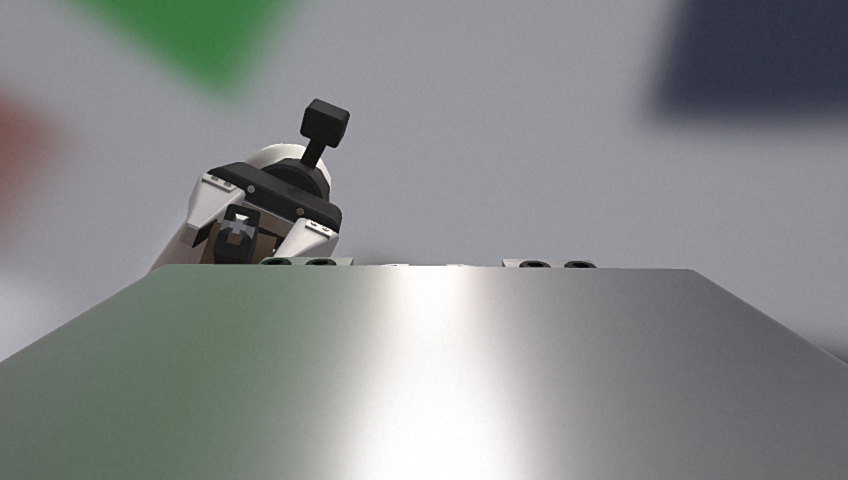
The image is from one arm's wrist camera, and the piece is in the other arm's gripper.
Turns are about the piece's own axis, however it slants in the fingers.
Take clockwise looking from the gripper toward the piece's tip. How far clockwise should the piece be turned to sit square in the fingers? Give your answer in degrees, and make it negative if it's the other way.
-10.1

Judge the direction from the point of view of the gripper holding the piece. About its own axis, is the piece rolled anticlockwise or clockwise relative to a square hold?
clockwise

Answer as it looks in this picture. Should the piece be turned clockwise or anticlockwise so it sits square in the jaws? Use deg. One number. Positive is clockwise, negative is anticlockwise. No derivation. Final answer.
10.1

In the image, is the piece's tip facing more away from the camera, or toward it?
toward

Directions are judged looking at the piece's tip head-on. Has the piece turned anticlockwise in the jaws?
yes
